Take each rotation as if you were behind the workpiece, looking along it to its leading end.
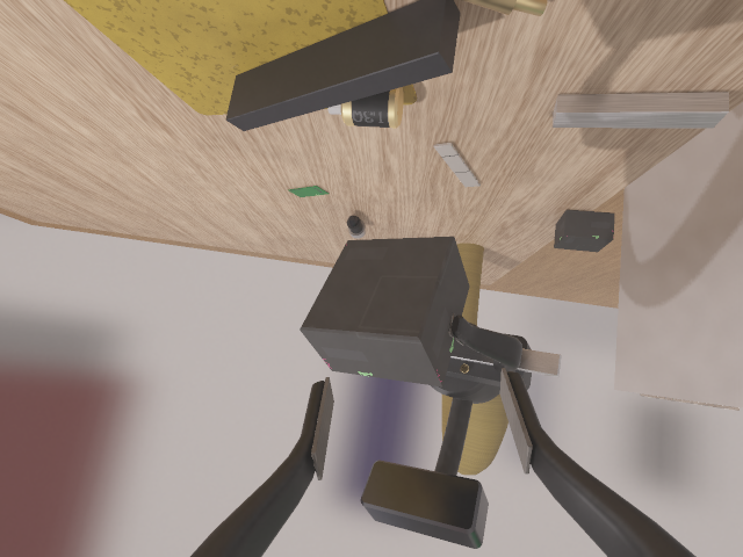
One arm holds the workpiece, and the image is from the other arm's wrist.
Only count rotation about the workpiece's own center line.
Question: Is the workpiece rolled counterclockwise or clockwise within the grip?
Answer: Clockwise
